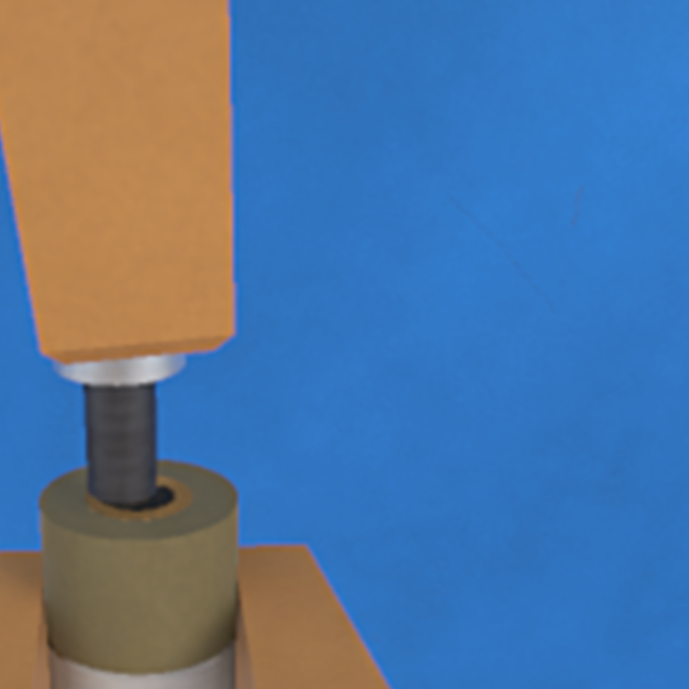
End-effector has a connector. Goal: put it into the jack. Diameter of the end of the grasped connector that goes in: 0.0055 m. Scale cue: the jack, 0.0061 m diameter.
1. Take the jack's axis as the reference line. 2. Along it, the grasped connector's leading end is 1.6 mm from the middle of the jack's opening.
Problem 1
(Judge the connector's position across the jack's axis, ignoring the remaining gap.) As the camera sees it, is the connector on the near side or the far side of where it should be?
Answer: the near side
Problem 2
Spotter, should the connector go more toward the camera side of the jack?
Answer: No
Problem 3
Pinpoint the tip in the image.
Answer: (122, 497)
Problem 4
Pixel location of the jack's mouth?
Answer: (138, 496)
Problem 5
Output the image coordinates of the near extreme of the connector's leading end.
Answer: (123, 507)
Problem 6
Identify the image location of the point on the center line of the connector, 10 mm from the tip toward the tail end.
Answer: (119, 375)
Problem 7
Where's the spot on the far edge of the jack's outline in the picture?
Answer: (137, 481)
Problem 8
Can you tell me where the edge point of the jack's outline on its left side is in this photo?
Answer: (101, 497)
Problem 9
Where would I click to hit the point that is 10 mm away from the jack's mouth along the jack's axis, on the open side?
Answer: (135, 378)
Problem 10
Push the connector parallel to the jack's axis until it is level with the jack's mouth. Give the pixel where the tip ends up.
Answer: (123, 515)
